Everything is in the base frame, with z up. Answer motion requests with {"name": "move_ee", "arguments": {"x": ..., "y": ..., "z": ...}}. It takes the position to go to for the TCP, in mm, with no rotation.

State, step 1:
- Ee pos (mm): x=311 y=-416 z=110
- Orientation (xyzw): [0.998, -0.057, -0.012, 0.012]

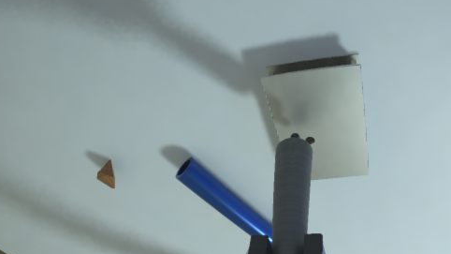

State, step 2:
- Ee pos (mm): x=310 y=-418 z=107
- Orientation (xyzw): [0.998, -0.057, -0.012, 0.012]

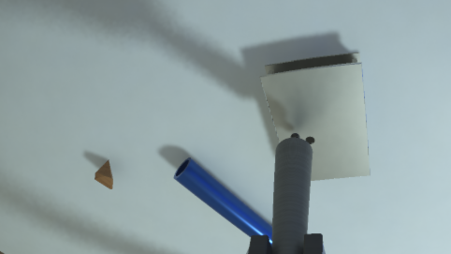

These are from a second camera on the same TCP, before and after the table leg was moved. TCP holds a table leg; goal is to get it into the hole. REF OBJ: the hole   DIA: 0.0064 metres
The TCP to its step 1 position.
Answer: {"name": "move_ee", "arguments": {"x": 311, "y": -416, "z": 110}}
